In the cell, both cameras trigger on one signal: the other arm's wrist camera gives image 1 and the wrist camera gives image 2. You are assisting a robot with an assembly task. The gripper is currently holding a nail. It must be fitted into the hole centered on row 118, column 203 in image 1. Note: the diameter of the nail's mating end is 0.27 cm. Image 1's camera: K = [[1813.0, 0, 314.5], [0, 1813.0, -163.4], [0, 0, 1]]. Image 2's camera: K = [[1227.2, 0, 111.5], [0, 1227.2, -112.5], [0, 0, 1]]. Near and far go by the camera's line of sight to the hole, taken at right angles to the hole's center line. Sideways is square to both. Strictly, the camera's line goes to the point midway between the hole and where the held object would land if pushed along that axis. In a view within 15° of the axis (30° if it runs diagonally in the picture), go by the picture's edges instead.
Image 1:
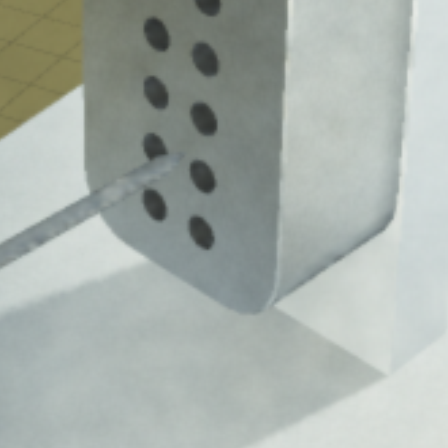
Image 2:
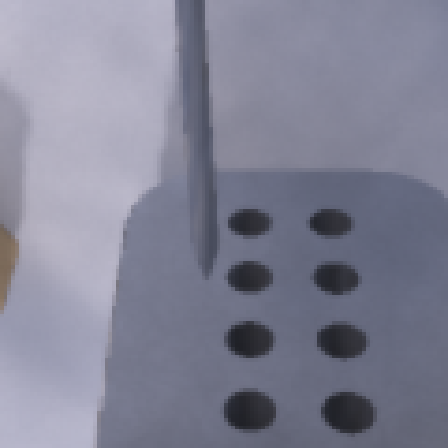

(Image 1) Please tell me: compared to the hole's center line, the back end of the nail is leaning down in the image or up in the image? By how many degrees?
0 degrees
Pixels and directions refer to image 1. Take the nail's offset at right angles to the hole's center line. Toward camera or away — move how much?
3.0 mm away from the camera.
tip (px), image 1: [184, 153]
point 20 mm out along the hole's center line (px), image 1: [96, 177]
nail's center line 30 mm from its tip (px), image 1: [11, 249]
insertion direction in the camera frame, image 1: [0.66, -0.27, 0.70]
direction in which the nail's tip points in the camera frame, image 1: [0.66, -0.27, 0.70]
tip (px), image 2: [207, 279]
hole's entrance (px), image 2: [249, 339]
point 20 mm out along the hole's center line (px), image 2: [242, 181]
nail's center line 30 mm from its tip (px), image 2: [191, 23]
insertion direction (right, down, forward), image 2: [0.08, 0.92, 0.39]
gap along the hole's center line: 7.8 mm
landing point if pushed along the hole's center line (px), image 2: [210, 338]
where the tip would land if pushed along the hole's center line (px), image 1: [225, 130]
